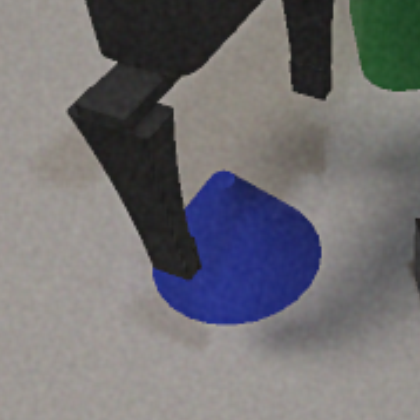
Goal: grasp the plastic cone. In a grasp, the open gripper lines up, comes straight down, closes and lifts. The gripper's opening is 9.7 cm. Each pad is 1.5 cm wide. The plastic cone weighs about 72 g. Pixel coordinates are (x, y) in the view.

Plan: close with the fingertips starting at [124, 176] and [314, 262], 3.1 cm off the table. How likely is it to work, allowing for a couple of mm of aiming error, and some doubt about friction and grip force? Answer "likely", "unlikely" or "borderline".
borderline
